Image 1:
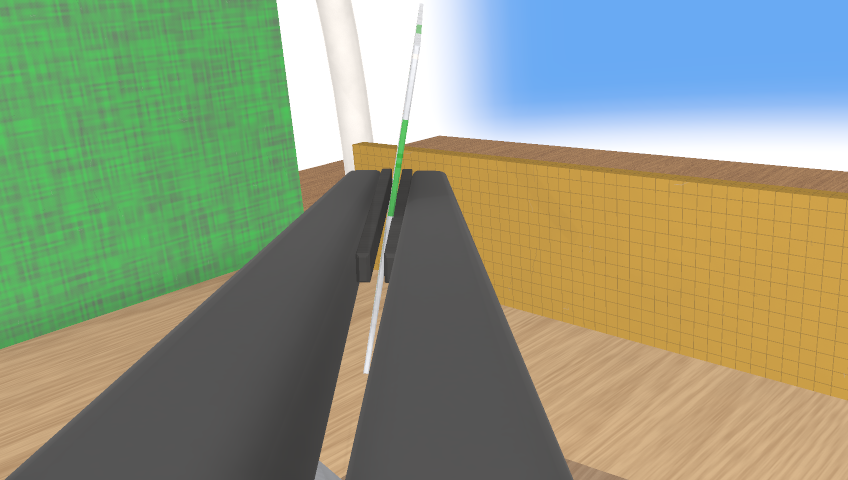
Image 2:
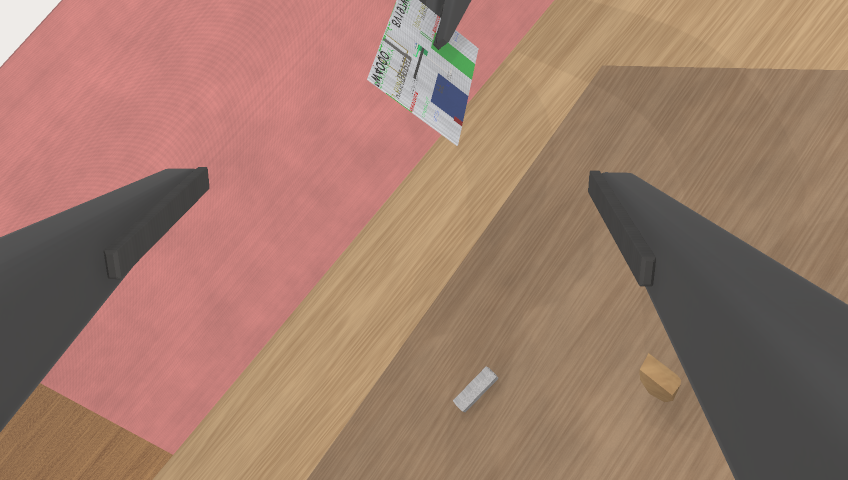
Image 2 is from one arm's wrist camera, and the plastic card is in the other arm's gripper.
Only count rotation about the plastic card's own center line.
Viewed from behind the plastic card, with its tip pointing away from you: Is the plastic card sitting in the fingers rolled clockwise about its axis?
yes
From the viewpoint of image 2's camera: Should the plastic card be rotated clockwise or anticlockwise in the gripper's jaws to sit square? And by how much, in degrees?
clockwise, 9°
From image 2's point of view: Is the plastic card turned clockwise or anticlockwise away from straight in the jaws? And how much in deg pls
anticlockwise, 9°
